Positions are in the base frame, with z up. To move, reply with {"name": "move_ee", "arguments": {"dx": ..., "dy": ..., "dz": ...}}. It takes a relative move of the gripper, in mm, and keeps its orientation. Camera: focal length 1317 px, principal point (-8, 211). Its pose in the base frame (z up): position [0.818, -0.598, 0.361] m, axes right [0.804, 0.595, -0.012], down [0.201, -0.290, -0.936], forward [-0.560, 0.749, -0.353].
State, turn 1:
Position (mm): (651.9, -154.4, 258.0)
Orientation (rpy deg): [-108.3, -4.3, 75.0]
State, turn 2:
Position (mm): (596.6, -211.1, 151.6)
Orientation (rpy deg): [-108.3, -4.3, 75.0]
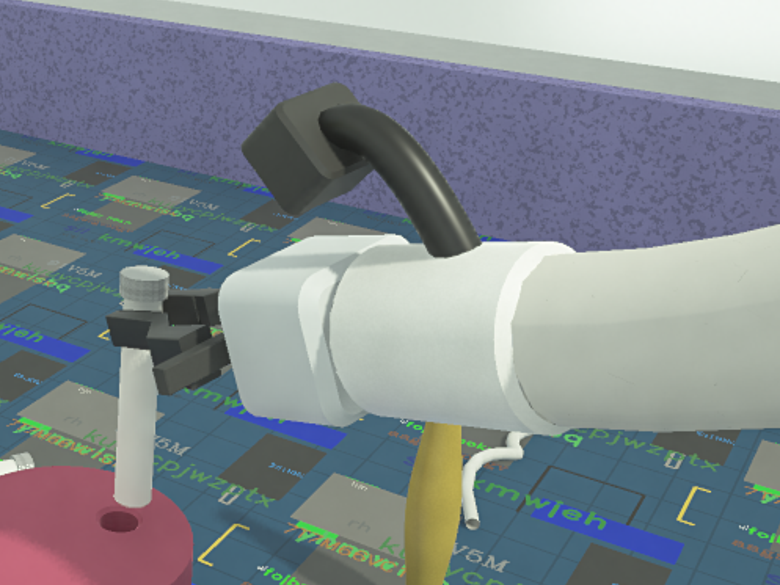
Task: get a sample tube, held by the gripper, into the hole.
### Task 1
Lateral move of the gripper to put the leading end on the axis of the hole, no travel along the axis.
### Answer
{"name": "move_ee", "arguments": {"dx": -4.6, "dy": -2.0, "dz": 0.0}}
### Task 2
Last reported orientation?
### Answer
[-108.3, -4.3, 75.0]
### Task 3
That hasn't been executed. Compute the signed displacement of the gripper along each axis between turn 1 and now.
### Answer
(-55.3, -56.7, -106.4)
